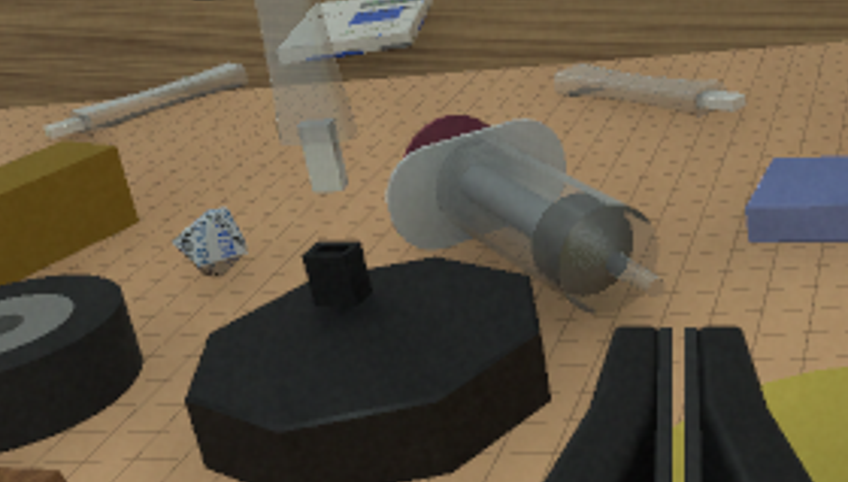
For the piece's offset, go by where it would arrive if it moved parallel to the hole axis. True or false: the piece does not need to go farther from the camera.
True
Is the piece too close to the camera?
No.
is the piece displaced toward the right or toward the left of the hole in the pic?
toward the right
